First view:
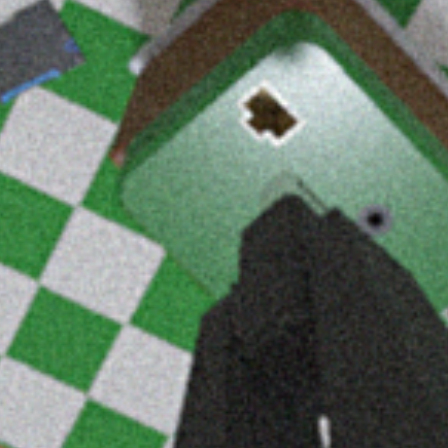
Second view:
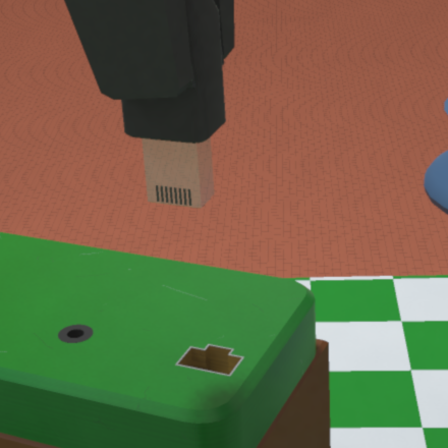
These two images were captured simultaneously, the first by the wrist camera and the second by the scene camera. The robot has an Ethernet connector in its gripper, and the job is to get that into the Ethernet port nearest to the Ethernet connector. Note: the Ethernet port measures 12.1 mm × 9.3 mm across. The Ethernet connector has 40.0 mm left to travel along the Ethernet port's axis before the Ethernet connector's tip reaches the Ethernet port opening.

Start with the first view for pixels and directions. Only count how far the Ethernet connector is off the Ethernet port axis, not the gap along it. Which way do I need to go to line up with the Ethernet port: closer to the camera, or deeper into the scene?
Deeper into the scene.
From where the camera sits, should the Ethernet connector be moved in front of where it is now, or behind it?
behind
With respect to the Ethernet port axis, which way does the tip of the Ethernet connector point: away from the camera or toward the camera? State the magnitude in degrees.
1° away
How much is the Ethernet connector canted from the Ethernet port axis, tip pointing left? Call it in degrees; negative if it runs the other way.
1
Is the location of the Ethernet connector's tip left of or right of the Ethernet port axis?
Right
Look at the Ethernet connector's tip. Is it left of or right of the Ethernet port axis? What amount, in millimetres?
4.5 mm right
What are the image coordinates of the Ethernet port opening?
(271, 113)
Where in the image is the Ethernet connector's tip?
(296, 200)
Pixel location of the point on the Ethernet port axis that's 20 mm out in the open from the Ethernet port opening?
(270, 155)
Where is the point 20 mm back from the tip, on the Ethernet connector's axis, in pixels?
(302, 265)
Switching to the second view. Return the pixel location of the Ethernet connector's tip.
(181, 198)
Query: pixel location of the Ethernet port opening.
(209, 361)
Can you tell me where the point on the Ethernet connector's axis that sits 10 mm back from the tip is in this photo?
(177, 152)
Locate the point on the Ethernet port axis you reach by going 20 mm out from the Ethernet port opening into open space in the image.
(204, 278)
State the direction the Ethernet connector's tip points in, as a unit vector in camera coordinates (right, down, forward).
[0.08, 0.92, 0.39]
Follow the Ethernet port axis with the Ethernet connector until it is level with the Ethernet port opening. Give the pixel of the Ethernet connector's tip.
(193, 370)
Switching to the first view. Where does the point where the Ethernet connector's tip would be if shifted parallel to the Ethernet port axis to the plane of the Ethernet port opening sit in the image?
(292, 106)
